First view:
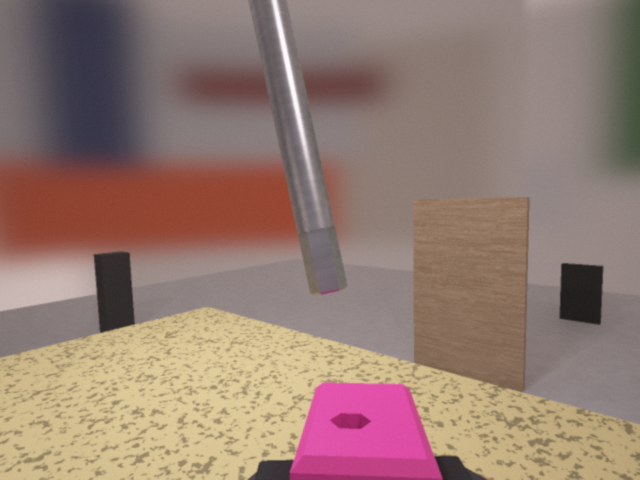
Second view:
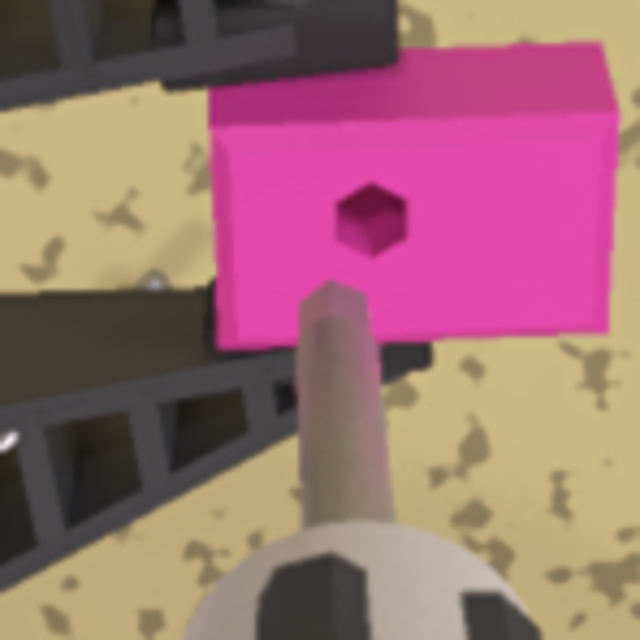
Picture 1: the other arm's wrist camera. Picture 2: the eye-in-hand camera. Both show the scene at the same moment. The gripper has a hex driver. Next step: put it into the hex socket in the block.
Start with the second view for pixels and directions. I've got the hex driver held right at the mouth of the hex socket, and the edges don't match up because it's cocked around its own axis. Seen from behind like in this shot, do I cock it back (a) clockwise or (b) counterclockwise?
a
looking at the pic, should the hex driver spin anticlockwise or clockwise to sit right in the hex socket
clockwise
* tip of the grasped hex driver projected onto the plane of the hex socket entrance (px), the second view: (325, 189)
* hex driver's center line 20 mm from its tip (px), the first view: (303, 169)
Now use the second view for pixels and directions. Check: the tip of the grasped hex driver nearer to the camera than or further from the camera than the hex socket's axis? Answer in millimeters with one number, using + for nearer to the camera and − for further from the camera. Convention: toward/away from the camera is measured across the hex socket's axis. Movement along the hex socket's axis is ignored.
3
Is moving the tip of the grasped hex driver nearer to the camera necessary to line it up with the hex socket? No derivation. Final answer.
no
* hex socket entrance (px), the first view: (350, 420)
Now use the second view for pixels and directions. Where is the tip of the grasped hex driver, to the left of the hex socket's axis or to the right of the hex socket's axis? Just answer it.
left
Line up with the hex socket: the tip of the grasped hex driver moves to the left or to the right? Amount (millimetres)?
right, 4 mm
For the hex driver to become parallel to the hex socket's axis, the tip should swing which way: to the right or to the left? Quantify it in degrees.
0°
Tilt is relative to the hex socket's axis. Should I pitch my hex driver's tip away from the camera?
No.
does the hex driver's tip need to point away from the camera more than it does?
no
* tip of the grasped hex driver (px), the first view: (329, 291)
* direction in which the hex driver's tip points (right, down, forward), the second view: [0.00, -0.51, 0.86]
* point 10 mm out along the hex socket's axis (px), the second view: (377, 276)
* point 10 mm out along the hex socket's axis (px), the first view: (349, 360)
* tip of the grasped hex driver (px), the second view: (334, 315)
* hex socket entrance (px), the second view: (371, 220)
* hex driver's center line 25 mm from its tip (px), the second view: (341, 421)
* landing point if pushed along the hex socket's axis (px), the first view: (331, 430)
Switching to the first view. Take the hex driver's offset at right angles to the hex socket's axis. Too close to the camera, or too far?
Too close.
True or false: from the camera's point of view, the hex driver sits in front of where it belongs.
True
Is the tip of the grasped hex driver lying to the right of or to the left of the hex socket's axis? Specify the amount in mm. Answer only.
left, 3 mm
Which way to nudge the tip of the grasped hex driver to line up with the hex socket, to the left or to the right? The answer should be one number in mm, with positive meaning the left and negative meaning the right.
-3
